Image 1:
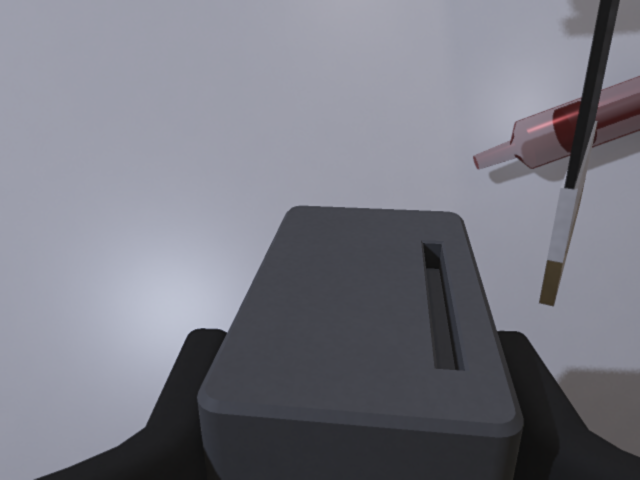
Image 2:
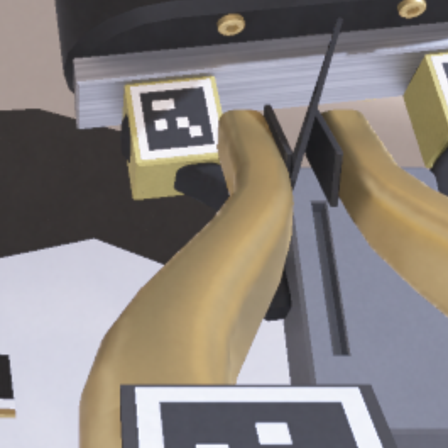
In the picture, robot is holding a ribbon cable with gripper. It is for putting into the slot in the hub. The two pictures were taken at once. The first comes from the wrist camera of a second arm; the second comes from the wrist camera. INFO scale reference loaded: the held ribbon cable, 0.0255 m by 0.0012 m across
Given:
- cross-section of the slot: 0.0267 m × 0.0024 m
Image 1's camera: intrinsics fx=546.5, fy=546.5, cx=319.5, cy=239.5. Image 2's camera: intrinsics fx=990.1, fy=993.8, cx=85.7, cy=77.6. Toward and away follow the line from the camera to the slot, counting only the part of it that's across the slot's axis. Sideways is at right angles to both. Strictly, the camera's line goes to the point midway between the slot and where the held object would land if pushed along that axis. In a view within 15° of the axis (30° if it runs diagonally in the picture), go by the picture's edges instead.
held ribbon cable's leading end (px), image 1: [563, 245]
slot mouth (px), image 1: [440, 291]
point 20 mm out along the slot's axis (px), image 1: [458, 107]
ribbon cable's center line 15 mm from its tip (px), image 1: [593, 92]
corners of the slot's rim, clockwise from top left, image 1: [423, 241], [441, 241], [465, 368], [437, 366]
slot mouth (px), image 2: [329, 274]
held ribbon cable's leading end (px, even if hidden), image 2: [264, 251]
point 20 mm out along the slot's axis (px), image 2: [356, 219]
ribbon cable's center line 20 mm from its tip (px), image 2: [285, 190]
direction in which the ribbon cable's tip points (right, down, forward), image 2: [0.00, 0.57, 0.82]
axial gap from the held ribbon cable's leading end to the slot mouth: 0.67 cm
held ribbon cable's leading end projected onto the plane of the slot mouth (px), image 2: [258, 268]
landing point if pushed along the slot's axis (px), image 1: [551, 303]
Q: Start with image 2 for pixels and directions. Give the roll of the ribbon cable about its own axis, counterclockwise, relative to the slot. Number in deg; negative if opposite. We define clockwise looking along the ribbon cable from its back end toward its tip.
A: -21
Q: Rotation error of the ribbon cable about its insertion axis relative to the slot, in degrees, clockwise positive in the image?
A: +21
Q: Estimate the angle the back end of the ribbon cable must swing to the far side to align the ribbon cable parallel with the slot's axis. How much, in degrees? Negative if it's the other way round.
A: 0
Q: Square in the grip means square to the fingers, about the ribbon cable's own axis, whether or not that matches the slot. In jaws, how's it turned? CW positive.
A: +21°
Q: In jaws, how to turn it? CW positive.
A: -21°
